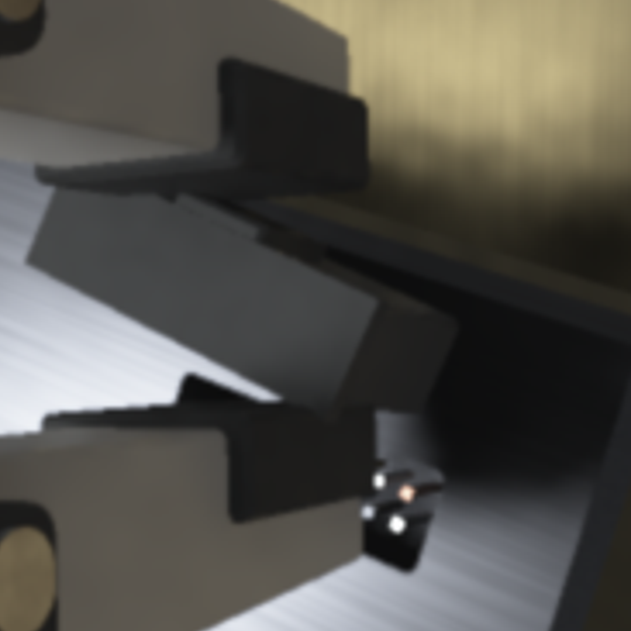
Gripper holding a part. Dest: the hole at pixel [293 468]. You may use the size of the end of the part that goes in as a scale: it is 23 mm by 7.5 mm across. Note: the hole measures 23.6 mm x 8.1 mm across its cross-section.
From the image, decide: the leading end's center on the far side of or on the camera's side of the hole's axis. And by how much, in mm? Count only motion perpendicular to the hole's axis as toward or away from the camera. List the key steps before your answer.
Leading end at (307, 305), hole at (293, 468)
Gap along the axis ≈ 1.6 mm
Pushed straight in, it lands at (317, 305)
Its miss has a component of 35.1 px towards the camera
Scale that way ≈ 11.65 px/mm
Offset = 35.1 / 11.65 = 3.0 mm
Answer: camera's side, 3.0 mm
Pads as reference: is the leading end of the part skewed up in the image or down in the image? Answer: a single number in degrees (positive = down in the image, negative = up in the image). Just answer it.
4
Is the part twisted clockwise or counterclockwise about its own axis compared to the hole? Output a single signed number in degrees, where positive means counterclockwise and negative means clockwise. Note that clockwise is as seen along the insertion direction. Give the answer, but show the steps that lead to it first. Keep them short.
Across its leading end, its midline runs from (287, 351) to (328, 259)
Matched to the hole, that would run from (292, 353) to (323, 257)
So it's rolled about 6° clockwise
Answer: -6
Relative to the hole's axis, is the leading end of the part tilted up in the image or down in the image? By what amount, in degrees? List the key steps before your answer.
Leading end at (307, 305)
10 mm back along its center line: (249, 293)
If it were straight, that would be at (240, 302)
The difference has a component of 8.7 px up in the image
At about 14.48 px/mm, that's 8.7 / 14.48 = 0.6 mm
Its tail end leans asin(0.6 / 10) = 3° that way, so its leading end points down in the image
Answer: down, 3°
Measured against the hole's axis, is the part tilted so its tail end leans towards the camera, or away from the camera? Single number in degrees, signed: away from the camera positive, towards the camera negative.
-4
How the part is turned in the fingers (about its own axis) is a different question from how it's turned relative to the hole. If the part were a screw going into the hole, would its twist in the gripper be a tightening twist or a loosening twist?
It would be a tightening twist of 26 degrees.
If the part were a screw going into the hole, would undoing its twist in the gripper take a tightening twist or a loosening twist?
It would take a loosening twist of 26 degrees.
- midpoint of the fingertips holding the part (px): (275, 299)
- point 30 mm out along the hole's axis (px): (51, 506)
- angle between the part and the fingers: 5°
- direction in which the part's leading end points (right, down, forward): [0.47, 0.08, 0.88]
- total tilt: 5°
